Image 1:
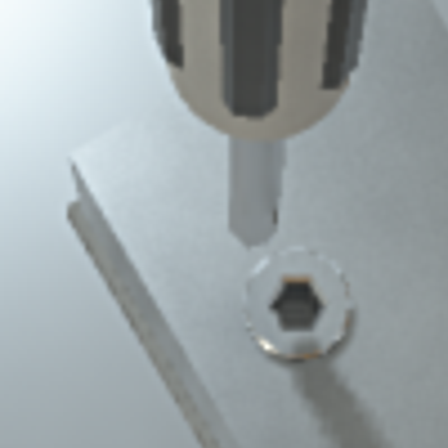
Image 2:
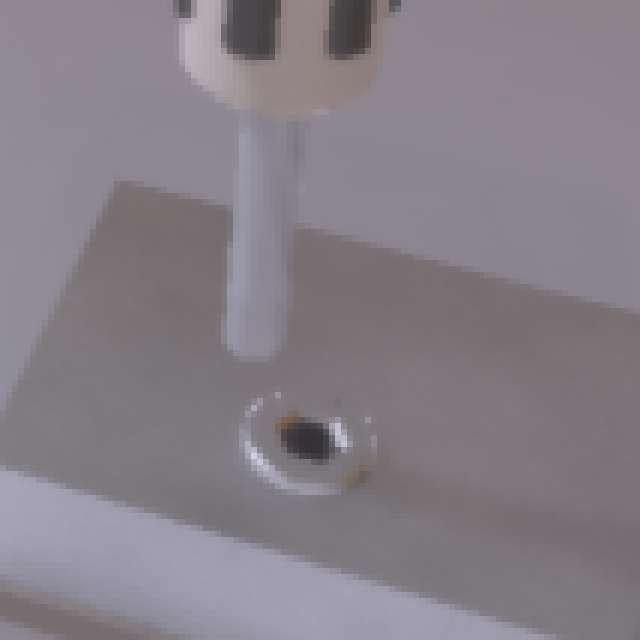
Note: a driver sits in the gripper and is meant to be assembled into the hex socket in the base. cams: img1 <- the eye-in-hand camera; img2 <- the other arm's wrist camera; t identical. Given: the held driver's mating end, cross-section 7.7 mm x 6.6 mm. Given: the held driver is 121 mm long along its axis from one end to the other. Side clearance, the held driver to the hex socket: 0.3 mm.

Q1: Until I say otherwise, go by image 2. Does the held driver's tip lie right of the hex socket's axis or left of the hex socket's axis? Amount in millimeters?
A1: left, 9.1 mm
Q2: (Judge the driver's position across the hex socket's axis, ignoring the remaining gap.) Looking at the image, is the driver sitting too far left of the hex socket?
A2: Yes
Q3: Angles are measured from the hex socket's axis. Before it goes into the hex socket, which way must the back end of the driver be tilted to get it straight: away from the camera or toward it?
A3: The back end must be tilted 2° toward the camera.
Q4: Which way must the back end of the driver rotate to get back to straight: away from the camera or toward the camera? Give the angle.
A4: Toward the camera, 2°
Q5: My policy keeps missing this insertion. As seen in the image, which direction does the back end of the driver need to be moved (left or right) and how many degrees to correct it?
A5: Right, 3 degrees
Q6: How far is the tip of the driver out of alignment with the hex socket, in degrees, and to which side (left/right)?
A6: 3 degrees, right
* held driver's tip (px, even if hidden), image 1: (253,225)
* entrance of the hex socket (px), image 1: (297,303)
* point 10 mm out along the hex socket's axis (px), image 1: (301,279)
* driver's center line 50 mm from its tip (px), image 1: (261,16)
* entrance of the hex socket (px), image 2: (310,435)
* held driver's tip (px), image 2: (254,345)
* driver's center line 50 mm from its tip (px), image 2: (284,15)
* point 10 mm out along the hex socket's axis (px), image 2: (321,381)
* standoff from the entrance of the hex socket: 16.3 mm
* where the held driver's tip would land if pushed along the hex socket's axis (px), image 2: (239,435)
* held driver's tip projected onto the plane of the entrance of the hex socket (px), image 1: (251,267)
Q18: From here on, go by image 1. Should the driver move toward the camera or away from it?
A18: toward
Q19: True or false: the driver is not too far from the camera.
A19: False
